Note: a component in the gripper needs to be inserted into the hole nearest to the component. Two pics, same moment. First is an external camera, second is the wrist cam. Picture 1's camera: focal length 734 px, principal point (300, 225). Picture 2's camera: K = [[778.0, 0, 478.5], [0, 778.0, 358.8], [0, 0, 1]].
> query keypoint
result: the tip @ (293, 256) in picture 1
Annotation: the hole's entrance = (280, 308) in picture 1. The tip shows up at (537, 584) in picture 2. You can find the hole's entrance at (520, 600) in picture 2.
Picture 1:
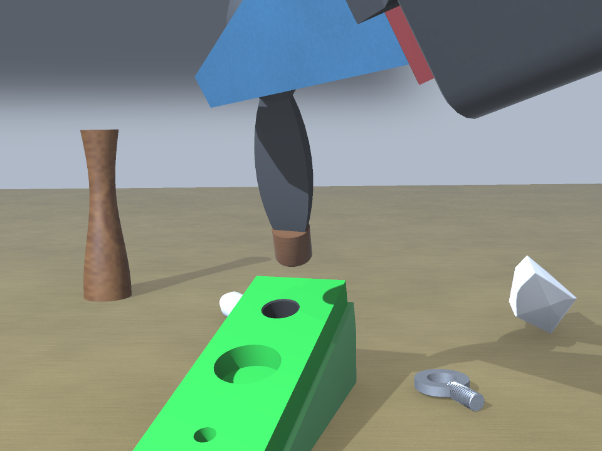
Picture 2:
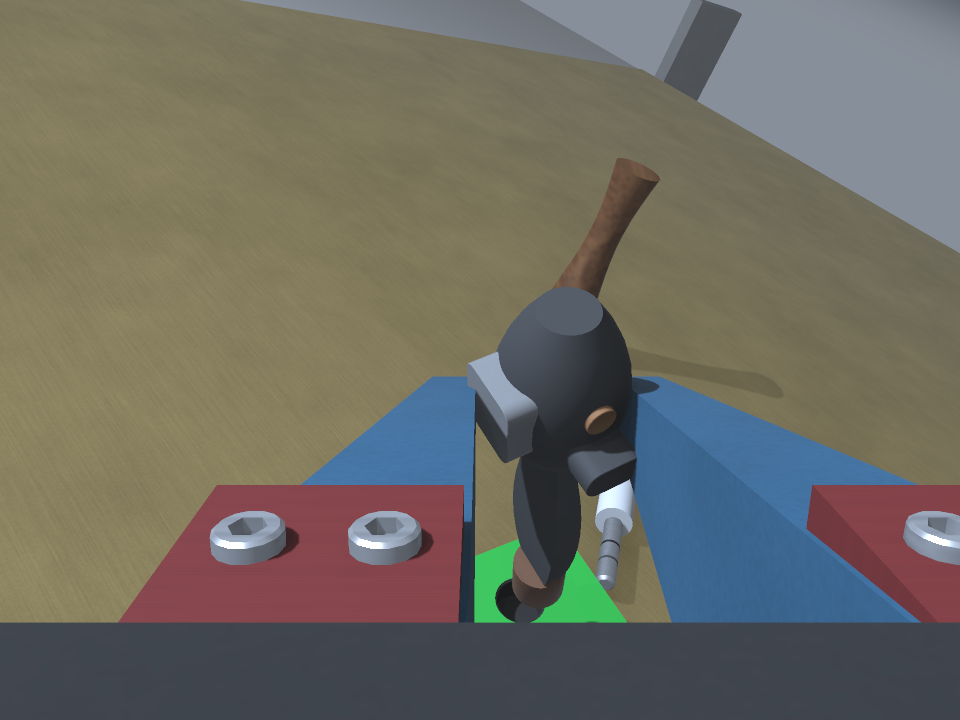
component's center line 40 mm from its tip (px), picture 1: (280, 137)
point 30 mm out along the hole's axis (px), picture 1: (269, 223)
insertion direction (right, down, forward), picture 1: [0.10, 0.91, 0.40]
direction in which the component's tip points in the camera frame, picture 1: [0.08, 0.84, 0.54]
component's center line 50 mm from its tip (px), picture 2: (552, 456)
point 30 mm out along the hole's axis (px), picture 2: (539, 527)
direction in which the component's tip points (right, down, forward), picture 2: [0.01, 0.65, 0.76]
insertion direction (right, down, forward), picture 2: [-0.10, 0.74, 0.67]
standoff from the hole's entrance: 20.8 mm
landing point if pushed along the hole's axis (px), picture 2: (523, 632)
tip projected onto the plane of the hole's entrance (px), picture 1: (300, 315)

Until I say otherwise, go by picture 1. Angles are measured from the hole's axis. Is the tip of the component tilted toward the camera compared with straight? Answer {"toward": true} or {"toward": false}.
{"toward": false}

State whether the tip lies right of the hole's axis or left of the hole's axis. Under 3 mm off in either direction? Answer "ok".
right

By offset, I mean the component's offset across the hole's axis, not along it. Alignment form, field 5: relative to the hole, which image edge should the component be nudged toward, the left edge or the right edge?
Left edge

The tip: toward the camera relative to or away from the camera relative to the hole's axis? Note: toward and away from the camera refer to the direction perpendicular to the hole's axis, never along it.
toward

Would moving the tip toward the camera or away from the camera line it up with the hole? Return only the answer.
away

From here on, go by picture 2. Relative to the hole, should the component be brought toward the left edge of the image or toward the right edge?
It should be brought toward the left edge.

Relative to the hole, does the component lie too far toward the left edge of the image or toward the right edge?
It lies too far toward the right edge.

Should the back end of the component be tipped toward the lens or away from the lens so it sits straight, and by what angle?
Away from the lens, 9°

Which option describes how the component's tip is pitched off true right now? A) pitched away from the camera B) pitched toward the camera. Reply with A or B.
A
